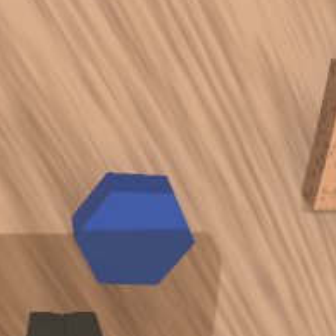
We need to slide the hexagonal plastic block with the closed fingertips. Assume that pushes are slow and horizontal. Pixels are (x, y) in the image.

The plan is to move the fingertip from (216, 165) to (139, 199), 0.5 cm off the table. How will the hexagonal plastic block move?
It slides, and turns counterclockwise by about 25° (seen from above).
